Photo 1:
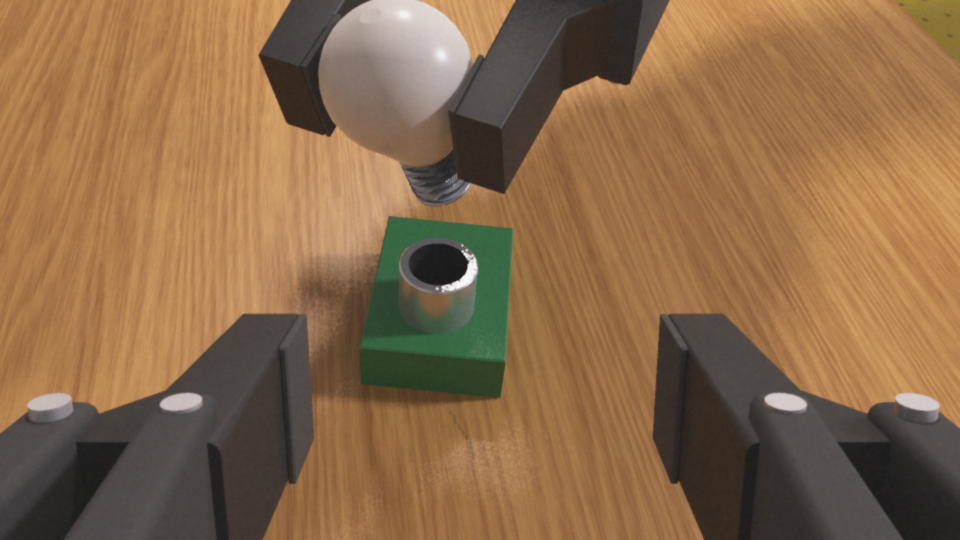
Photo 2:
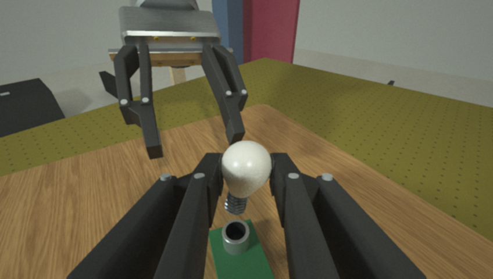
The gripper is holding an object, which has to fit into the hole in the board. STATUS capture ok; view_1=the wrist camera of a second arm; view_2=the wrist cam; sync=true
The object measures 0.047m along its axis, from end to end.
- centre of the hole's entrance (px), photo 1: [438, 263]
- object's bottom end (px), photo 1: [443, 184]
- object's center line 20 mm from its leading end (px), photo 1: [415, 121]
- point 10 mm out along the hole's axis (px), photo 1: [440, 234]
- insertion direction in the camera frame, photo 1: [-0.07, 0.71, 0.70]
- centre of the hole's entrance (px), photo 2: [235, 230]
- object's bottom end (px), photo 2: [234, 208]
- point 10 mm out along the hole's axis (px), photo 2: [235, 222]
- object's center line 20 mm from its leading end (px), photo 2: [241, 182]
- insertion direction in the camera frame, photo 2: [0.00, 0.82, 0.57]
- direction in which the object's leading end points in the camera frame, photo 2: [-0.24, 0.91, 0.33]
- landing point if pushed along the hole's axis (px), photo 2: [235, 231]
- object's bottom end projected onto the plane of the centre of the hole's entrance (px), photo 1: [439, 263]
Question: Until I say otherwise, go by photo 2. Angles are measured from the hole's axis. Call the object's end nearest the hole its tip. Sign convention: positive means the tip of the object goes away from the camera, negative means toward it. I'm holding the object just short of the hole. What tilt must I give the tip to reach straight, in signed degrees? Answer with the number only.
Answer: 14
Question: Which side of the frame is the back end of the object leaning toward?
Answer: Right
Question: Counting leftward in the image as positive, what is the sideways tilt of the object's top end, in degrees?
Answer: -15°
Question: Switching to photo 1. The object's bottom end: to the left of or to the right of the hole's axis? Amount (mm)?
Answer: 0.1 mm right
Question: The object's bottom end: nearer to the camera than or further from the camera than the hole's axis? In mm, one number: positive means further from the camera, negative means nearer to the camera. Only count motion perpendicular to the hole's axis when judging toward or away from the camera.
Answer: 0.3
